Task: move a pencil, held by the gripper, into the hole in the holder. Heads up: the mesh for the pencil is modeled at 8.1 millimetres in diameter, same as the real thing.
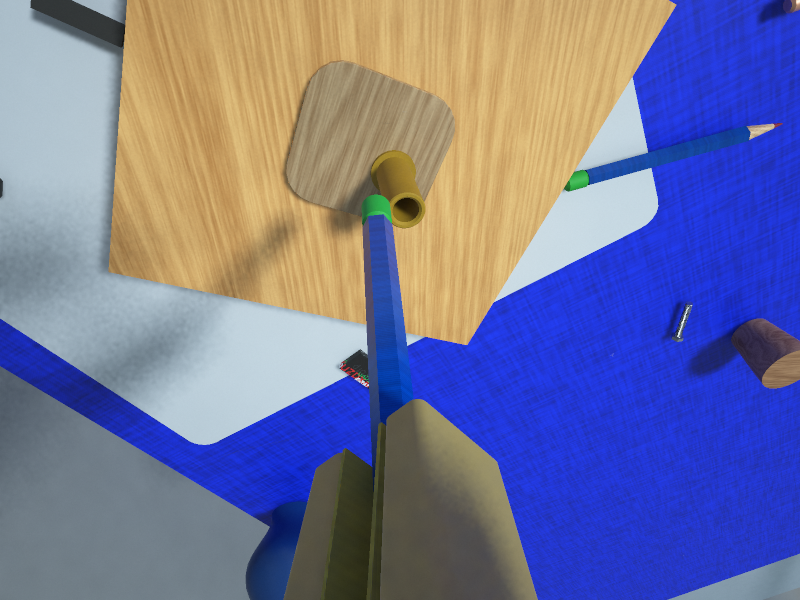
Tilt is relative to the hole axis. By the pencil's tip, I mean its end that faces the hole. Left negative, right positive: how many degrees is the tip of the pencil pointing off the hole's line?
5°
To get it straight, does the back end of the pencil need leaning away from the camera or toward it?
Toward the camera
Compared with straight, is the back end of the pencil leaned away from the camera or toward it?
Away from the camera
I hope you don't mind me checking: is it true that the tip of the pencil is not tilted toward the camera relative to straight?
No
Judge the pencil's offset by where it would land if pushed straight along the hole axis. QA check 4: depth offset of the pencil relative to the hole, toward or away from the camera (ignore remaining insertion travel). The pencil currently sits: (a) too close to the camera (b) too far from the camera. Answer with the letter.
a
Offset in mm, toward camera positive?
12.9 mm
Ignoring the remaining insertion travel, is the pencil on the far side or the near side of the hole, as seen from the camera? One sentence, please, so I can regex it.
It is on the near side.
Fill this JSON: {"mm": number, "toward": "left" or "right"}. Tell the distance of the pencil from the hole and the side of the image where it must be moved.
{"mm": 8.3, "toward": "right"}
